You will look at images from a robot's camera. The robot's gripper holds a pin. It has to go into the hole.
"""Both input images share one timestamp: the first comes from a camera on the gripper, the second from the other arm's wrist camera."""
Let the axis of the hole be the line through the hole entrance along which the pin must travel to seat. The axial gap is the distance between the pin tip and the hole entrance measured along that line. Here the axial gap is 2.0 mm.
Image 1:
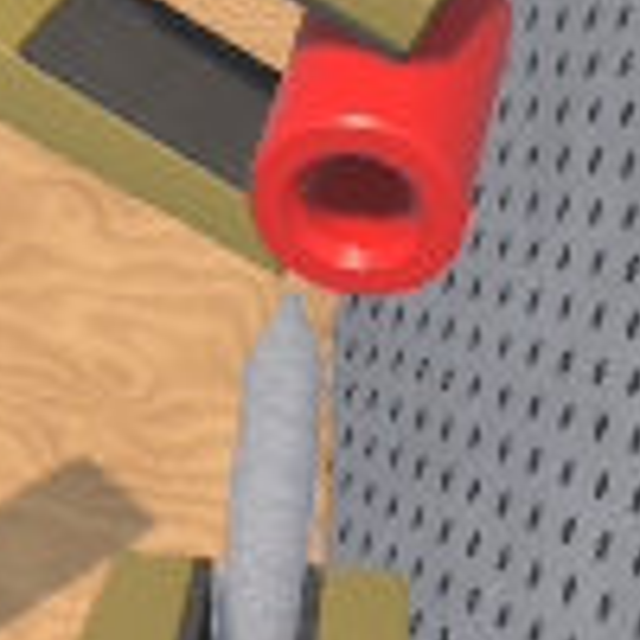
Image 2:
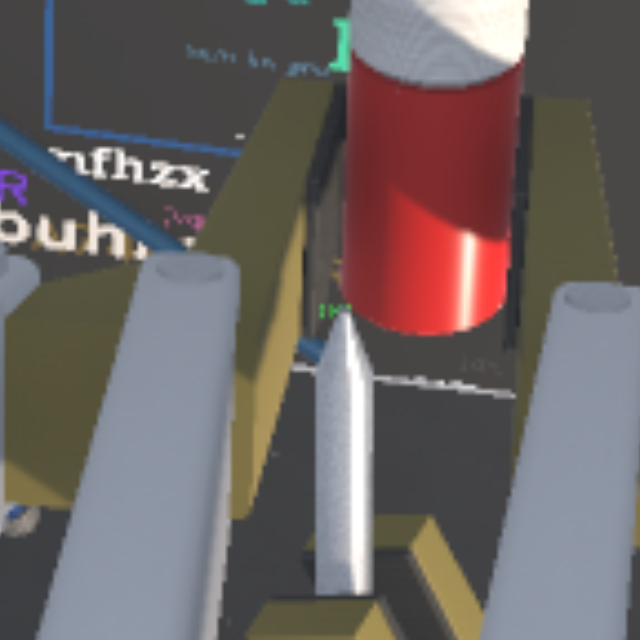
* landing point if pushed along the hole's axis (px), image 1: (296, 273)
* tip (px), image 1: (291, 290)
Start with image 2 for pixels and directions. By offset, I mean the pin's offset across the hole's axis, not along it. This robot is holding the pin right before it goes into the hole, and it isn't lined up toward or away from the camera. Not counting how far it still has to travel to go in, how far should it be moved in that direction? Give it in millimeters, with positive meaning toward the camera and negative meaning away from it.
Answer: -1.1 mm
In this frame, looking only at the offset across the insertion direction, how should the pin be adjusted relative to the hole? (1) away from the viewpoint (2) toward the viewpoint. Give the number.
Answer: 1
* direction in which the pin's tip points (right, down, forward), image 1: [0.02, -0.71, 0.71]
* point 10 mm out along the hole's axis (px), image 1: (330, 298)
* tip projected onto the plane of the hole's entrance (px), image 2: (344, 292)
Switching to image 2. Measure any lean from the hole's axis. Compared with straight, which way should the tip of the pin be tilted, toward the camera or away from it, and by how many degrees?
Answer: Away from the camera, 7°
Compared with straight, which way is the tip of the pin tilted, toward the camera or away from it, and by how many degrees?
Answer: Toward the camera, 7°
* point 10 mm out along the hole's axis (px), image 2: (418, 375)
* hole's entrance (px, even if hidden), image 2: (423, 289)
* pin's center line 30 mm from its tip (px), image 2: (343, 532)
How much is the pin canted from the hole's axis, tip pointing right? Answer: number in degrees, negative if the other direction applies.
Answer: -1
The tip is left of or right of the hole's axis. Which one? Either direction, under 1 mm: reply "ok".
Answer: left
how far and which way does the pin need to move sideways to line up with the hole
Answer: 7.4 mm right
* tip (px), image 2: (344, 309)
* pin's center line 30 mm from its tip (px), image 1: (261, 588)
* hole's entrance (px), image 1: (355, 211)
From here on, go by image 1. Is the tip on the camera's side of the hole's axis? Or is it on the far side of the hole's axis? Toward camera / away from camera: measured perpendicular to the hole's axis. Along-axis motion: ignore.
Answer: far side
